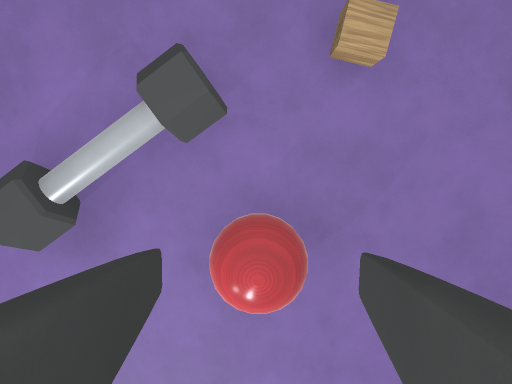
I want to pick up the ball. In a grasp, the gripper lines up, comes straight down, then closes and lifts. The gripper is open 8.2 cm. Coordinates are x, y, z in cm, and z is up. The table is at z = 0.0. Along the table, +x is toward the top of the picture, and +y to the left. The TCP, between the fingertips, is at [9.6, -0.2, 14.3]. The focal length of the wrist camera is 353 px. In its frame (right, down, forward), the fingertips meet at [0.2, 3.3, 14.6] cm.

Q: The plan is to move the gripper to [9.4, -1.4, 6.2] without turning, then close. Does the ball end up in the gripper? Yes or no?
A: No
